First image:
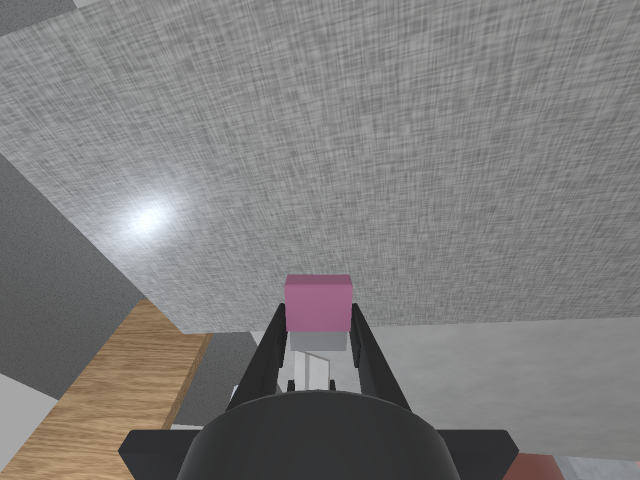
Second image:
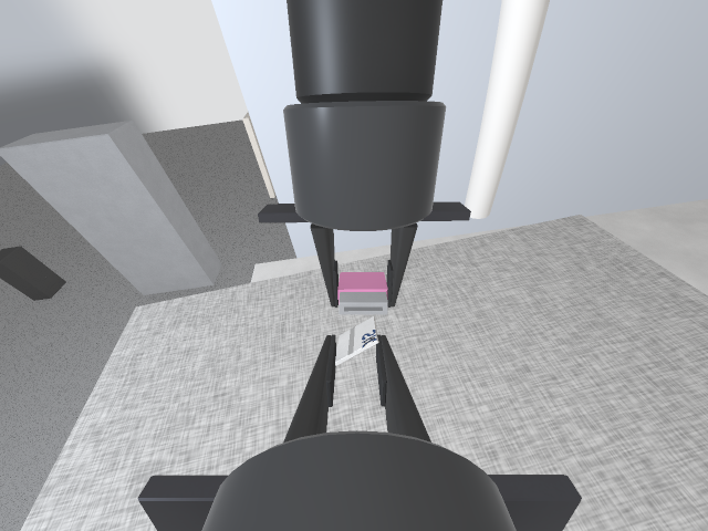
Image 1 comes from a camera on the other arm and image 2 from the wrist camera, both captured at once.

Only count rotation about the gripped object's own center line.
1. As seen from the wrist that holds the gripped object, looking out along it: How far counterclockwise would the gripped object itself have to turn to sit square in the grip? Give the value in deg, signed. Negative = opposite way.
-30
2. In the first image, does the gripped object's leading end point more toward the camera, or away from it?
Toward
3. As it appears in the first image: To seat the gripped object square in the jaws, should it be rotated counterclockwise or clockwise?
Counterclockwise
